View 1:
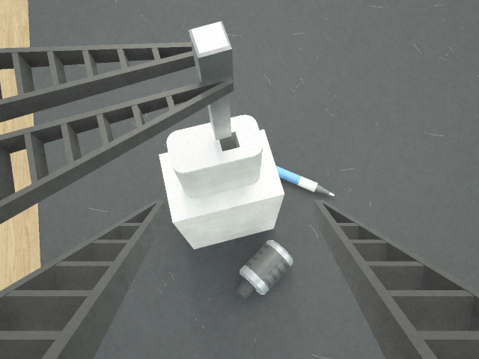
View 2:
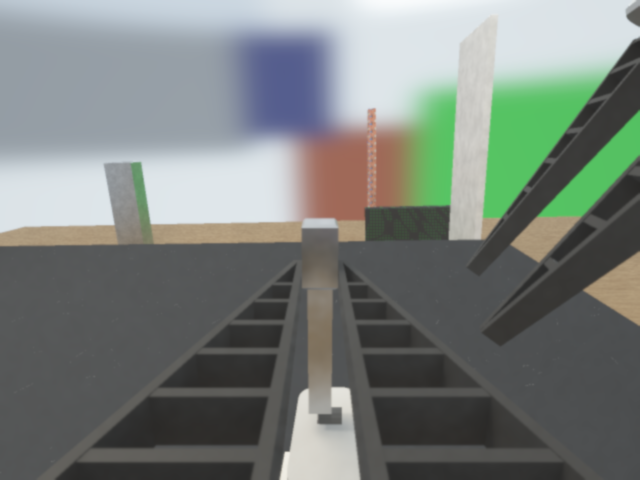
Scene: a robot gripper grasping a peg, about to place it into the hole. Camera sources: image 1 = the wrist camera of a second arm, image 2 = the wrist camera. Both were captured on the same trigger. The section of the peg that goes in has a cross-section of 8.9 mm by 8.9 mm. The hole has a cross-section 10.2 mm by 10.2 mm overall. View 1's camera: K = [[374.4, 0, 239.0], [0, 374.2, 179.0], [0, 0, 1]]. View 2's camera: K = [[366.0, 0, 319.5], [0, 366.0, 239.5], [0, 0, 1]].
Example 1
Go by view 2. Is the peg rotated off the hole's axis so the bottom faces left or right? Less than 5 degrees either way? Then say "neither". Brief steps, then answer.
Bottom at [319, 406]
50 mm back along its center line: [319, 290]
If it were straight, that would be at [315, 290]
The difference has a component of 4.7 px right
At about 2.7 px/mm, that's 4.7 / 2.7 = 1.7 mm
Its top leans asin(1.7 / 50) = 2° that way, so its bottom points left
=> neither
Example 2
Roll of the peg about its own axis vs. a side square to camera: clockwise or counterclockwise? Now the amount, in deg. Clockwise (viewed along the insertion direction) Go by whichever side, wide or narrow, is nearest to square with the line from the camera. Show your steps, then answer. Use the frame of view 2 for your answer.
Across its bottom, its midline runs from [308, 406] to [331, 406]
Square to the camera, that would run from [308, 406] to [331, 406]
So it's rolled about 0°
=> 0 degrees
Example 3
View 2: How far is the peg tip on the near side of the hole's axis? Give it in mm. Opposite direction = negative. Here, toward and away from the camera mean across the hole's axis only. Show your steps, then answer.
View 2: bottom at [319, 406], hole at [329, 415]
View 1: bottom at [221, 131], hole at [229, 141]
Let g be the gap along the axis, d the offset away from view 2's camera, and s the offset to the right in view 2
s ≈ -3.9 mm
In view 2 it looks 3.5 mm out along the axis: 0.76 g + 0.65 d + 0.01 s = 3.5
In view 1 it looks -3.6 mm across the axis (right is positive): 0.98 d + 0.22 s = -3.6
Solving: g = 7.0 mm, d = -2.8 mm
=> +2.8
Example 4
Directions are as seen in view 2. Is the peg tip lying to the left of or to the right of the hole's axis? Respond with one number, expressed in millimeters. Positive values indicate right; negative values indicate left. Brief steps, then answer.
Bottom at [319, 406], hole at [329, 415]
Gap along the axis ≈ 6.9 mm
Pushed straight in, it lands at [320, 420]
Its miss has a component of 9.4 px left
Scale that way ≈ 2.42 px/mm
Offset = 9.4 / 2.42 = 3.9 mm
=> -3.9
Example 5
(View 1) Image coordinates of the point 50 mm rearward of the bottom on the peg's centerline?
[215, 79]
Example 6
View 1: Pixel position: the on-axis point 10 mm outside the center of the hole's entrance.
[228, 133]
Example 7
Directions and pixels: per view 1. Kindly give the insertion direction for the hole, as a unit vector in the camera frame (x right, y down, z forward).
[0.02, 0.34, 0.94]
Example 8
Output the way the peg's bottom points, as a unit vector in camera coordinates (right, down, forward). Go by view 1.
[0.01, 0.31, 0.95]
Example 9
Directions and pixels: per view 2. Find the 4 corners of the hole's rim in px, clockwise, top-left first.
[318, 406], [342, 406], [342, 424], [316, 424]
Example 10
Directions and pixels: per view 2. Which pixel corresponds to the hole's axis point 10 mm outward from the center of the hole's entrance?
[329, 394]
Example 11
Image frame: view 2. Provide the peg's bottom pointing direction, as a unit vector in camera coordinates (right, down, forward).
[0.00, 0.97, 0.25]
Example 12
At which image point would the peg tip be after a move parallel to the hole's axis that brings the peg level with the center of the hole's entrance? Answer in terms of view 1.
[222, 136]
